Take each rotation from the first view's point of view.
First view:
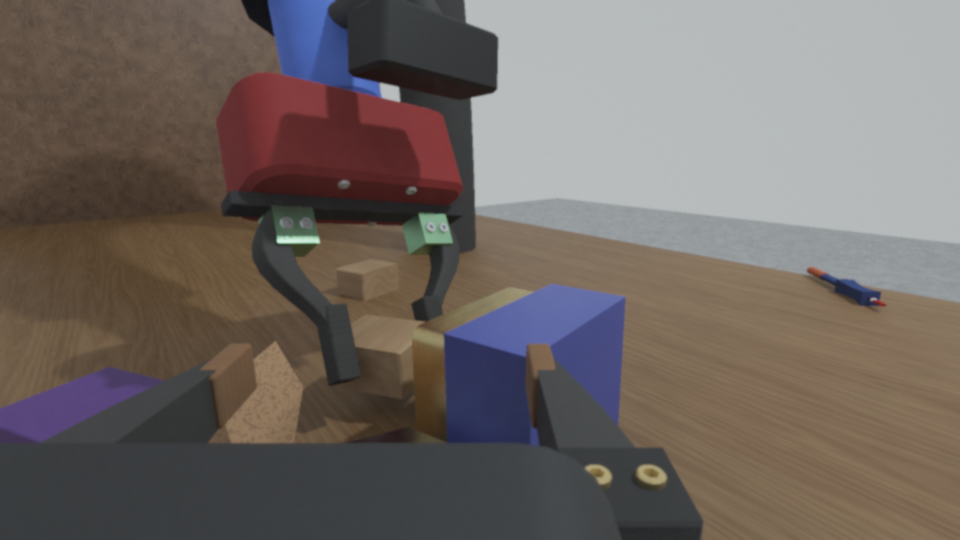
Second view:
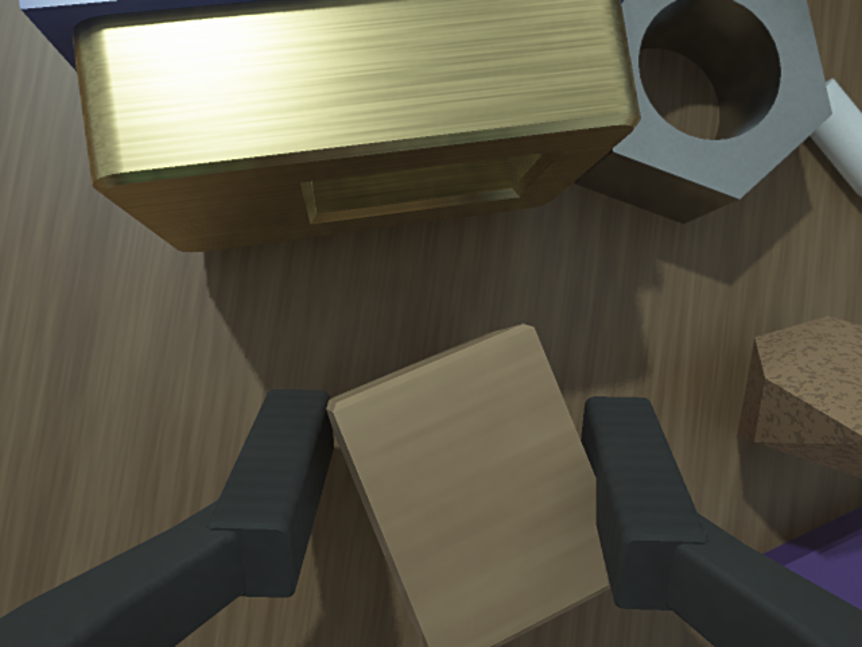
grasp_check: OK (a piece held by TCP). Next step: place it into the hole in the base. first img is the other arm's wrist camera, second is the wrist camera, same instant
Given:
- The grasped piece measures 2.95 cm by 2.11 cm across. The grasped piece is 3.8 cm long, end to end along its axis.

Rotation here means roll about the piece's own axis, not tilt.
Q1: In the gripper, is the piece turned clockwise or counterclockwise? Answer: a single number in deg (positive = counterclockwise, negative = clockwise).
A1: 14.6
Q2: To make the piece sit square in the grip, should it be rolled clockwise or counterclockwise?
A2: clockwise
